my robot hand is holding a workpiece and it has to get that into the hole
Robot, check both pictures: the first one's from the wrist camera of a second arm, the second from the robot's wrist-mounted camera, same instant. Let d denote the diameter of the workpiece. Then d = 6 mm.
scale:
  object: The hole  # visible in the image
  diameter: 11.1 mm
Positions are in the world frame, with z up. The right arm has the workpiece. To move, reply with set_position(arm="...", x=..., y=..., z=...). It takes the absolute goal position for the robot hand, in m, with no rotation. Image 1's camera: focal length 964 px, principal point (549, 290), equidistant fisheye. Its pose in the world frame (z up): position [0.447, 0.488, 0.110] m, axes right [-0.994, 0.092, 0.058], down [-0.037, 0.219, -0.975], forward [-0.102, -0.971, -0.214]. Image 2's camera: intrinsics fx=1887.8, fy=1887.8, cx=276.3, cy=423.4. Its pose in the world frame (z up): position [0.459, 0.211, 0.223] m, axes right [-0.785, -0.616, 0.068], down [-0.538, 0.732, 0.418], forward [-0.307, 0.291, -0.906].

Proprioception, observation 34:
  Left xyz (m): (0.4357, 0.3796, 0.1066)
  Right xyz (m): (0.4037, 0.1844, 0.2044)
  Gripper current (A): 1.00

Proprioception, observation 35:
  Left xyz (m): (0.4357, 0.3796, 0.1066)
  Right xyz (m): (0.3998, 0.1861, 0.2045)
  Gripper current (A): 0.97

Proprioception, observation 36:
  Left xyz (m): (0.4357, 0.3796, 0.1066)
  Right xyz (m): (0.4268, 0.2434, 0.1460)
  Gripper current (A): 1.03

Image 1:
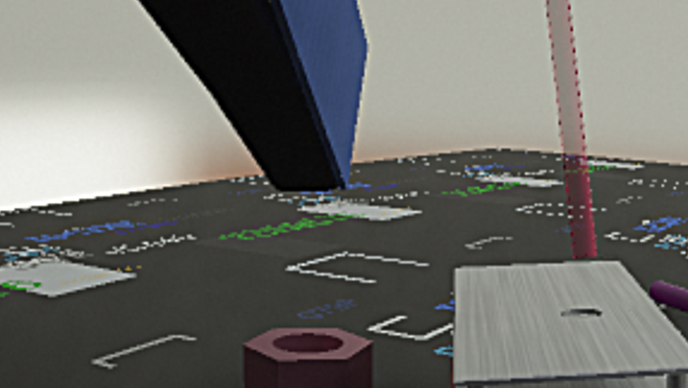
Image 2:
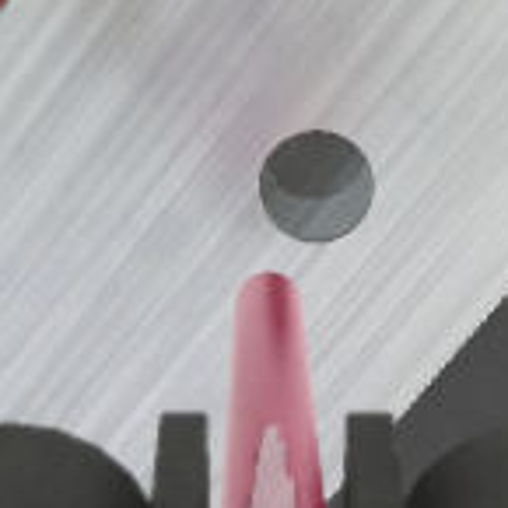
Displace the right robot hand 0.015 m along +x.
set_position(arm="right", x=0.4418, y=0.2434, z=0.1460)
